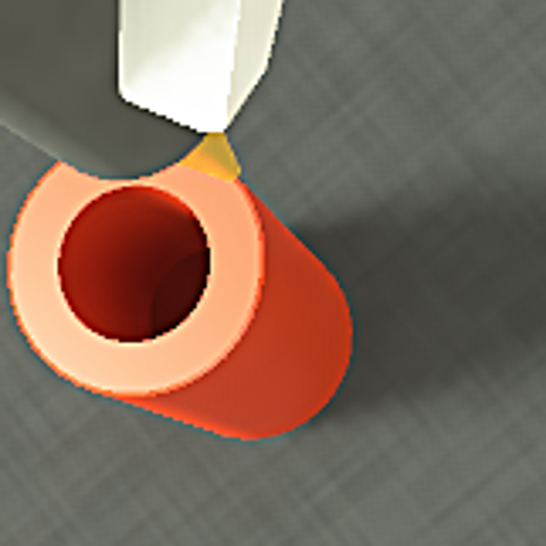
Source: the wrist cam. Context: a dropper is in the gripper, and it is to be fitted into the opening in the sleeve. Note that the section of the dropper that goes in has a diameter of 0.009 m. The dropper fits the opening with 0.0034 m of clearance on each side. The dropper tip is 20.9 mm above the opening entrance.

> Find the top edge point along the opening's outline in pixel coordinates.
(133, 185)
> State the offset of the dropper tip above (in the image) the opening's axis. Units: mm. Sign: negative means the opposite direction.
4.9
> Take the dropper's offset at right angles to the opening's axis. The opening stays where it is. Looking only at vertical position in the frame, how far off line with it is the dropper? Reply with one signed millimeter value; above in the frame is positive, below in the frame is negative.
+4.9 mm
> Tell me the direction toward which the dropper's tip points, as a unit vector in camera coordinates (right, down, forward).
[0.25, -0.08, 0.96]
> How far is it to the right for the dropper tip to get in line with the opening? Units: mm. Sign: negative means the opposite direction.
-13.5
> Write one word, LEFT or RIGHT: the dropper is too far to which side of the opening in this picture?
RIGHT
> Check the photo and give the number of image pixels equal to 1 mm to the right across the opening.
9.7
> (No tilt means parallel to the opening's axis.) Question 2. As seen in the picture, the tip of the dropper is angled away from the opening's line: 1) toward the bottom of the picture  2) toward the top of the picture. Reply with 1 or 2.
2
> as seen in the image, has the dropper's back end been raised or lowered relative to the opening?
it's been lowered.
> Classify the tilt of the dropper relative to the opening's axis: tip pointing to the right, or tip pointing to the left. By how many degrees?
1 deg left
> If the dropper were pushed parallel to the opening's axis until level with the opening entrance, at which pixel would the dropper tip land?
(267, 208)
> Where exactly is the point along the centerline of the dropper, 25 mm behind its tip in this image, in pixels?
(178, 124)
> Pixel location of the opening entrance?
(133, 264)
